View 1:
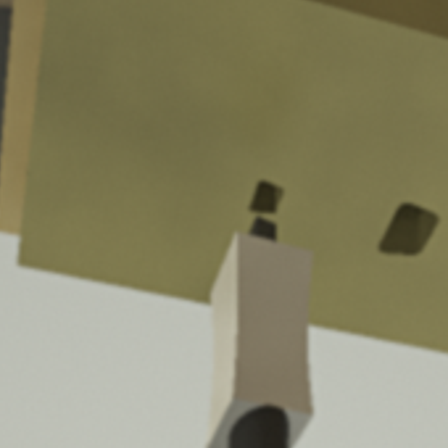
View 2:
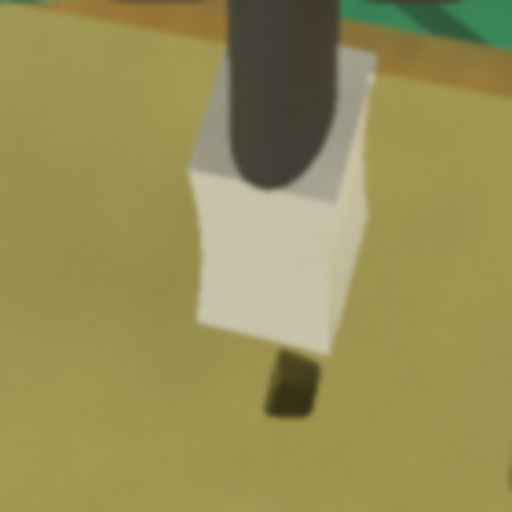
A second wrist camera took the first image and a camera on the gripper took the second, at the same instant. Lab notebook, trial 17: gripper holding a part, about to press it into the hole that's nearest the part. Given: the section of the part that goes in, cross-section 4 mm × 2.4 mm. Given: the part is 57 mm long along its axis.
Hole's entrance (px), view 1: (266, 198)
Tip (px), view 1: (261, 231)
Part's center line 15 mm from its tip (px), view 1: (259, 353)
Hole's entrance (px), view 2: (293, 386)
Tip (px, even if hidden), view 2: (283, 306)
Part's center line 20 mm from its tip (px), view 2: (283, 148)
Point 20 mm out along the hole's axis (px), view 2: (295, 242)
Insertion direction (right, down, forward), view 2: [0.03, 0.57, 0.82]
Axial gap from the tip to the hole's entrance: 6.6 mm
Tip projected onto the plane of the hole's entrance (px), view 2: (282, 351)
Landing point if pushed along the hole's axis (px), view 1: (262, 181)
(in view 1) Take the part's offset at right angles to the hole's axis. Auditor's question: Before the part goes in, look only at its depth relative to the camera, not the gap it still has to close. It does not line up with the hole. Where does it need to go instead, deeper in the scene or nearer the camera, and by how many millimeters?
Deeper in the scene, 2.3 mm
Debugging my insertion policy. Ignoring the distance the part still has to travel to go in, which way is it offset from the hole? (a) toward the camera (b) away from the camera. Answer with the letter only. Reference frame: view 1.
a
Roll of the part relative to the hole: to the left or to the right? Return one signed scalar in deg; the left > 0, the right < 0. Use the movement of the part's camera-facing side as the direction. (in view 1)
-2.5
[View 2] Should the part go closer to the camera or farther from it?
Closer
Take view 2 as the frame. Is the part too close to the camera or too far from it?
Too far
